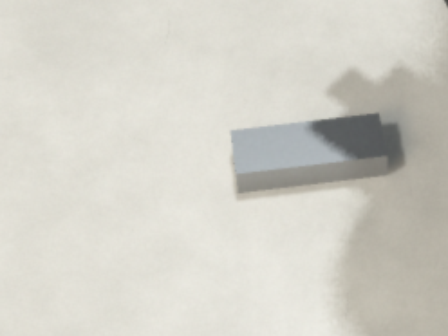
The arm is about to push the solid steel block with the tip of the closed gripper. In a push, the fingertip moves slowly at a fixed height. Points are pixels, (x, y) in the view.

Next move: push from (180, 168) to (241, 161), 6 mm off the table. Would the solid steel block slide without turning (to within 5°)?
Yes
